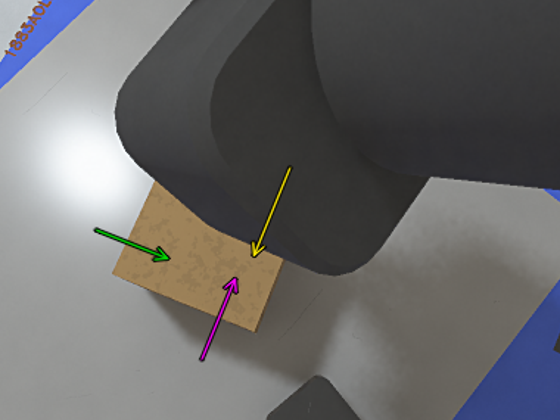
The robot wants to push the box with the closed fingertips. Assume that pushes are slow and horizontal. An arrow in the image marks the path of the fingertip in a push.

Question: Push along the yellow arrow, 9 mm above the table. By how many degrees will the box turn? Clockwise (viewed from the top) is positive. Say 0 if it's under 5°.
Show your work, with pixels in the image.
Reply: The push goes from (289, 167) to (254, 255).
In the image, it goes mostly down.
The center of mass is at (214, 254). Projected to the push's height, it's at (218, 261).
The push's line passes right of the center of mass.
Pushing down, right of the center of mass, turns it clockwise.
Answer: 38
